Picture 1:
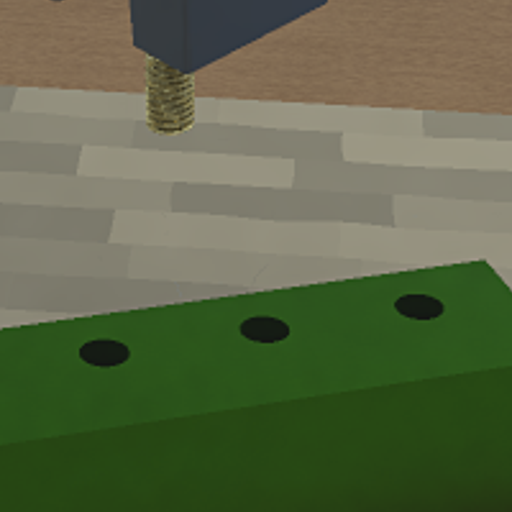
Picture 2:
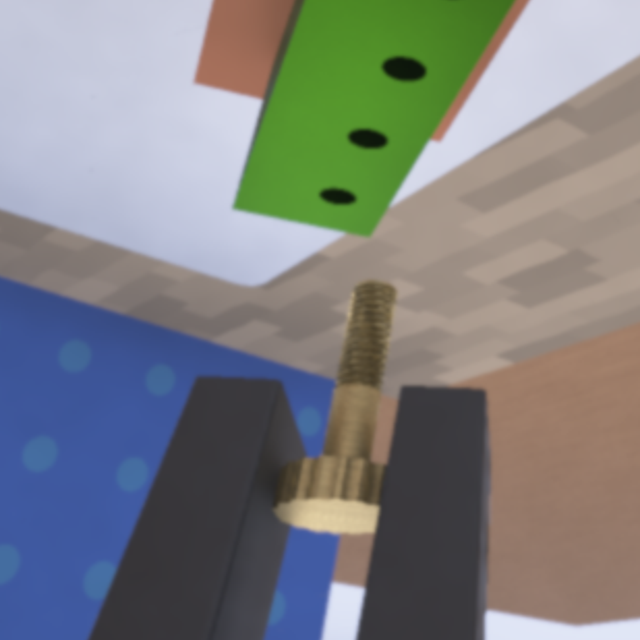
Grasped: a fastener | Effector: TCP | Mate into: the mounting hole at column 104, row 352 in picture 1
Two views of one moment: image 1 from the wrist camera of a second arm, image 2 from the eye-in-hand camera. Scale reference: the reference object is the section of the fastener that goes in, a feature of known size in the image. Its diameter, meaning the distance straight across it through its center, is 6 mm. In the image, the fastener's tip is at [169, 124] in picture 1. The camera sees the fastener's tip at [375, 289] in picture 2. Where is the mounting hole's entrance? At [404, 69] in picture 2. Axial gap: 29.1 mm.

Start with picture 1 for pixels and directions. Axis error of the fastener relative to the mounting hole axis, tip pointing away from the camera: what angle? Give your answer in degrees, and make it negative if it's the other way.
1

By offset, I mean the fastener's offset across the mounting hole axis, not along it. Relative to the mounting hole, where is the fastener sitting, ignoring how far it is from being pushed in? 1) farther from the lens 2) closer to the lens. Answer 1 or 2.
1

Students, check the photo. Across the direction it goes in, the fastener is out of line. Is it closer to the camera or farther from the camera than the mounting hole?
Farther

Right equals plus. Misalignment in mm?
7.1 mm

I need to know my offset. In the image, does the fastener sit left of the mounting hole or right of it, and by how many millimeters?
Right of it, 7.1 mm

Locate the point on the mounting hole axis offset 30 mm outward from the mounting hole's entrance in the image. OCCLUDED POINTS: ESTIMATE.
[109, 136]

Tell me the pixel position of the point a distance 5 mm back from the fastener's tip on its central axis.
[169, 86]

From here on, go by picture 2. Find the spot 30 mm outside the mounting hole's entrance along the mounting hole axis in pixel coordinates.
[368, 267]

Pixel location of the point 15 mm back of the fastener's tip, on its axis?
[355, 404]

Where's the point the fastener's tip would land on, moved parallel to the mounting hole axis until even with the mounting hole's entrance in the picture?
[408, 103]

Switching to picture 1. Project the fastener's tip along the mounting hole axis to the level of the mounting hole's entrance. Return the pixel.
[160, 331]
